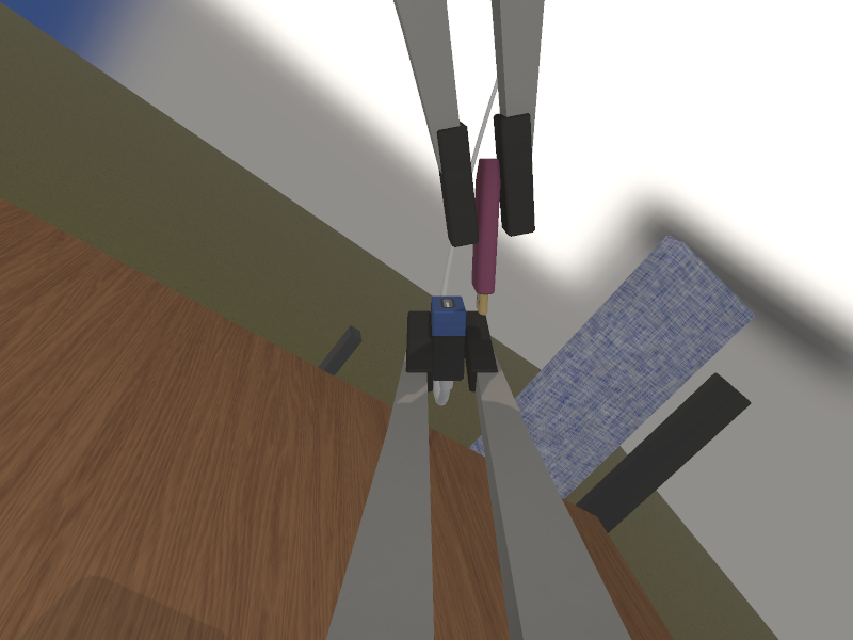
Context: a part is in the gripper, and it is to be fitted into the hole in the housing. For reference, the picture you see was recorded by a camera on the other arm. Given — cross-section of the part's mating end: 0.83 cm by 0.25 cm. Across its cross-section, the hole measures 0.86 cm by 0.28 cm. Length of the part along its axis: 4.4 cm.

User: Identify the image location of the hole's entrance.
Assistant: [447, 303]
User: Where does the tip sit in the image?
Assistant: [481, 310]
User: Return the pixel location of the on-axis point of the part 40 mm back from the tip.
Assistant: [488, 173]
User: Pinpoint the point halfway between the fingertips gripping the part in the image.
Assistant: [490, 235]
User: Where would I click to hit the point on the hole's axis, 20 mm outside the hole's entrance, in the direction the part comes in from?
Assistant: [449, 240]
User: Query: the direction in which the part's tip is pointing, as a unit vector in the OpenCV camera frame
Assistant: [0.00, 0.94, 0.34]
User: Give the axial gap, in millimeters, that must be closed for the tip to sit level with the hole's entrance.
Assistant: 0.2 mm
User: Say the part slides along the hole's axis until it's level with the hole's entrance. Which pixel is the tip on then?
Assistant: [481, 311]
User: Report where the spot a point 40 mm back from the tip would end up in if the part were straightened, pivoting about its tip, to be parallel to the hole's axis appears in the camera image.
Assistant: [488, 173]
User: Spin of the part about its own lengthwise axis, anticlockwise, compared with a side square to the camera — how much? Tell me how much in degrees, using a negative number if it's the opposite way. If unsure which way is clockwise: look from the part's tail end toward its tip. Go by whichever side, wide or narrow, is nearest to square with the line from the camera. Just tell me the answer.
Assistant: 10
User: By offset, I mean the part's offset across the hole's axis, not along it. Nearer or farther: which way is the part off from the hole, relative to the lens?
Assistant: Nearer
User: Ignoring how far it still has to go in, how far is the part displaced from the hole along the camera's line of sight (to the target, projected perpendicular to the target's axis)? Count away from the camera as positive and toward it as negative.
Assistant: -6.5 mm
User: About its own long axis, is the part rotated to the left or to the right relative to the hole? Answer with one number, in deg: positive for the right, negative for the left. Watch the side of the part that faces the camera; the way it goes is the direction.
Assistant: 2
